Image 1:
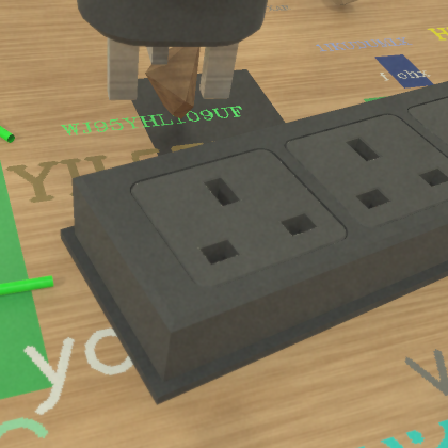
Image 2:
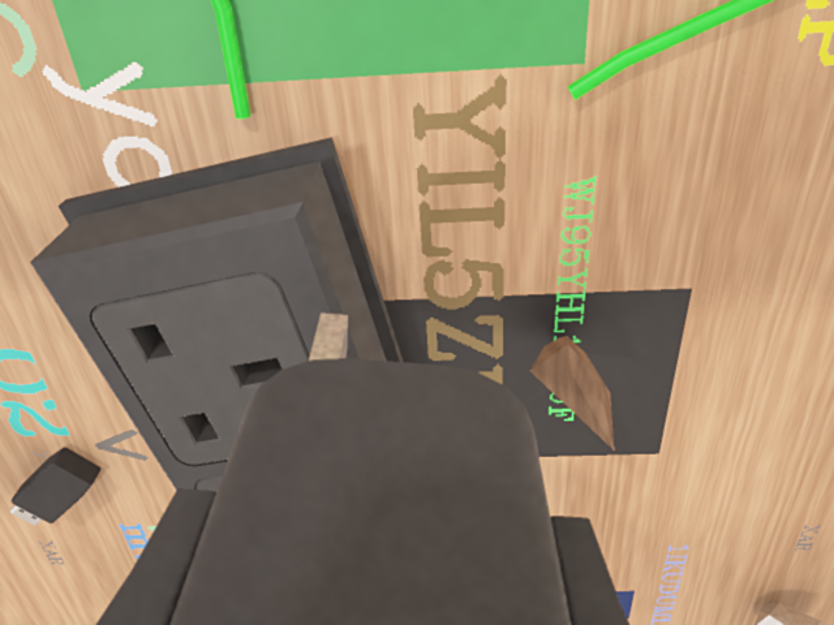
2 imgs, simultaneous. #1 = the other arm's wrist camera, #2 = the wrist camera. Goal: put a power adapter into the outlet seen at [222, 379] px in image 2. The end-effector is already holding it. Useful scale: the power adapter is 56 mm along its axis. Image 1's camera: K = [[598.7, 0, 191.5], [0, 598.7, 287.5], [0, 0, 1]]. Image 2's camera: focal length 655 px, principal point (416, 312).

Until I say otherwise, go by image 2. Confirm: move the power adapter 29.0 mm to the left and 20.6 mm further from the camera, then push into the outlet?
No. Turn the power adapter 18.1° anticlockwise, as seen from its rear end. Then make that move, and push it straight in.
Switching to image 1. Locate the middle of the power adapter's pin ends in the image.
(161, 74)
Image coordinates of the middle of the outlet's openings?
(238, 209)
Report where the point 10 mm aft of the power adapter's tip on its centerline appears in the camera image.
(164, 34)
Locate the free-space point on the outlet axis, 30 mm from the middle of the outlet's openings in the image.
(264, 97)
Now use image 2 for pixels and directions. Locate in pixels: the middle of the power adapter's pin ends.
(392, 389)
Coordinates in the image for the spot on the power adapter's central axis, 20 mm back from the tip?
(385, 485)
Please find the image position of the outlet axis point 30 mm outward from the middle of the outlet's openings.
(169, 504)
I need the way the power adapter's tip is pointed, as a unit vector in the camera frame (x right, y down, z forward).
[0.02, -0.55, 0.84]
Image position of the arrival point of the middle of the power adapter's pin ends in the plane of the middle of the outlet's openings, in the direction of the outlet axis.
(397, 333)
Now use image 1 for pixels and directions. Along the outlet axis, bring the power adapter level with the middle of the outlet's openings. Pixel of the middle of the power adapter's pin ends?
(157, 127)
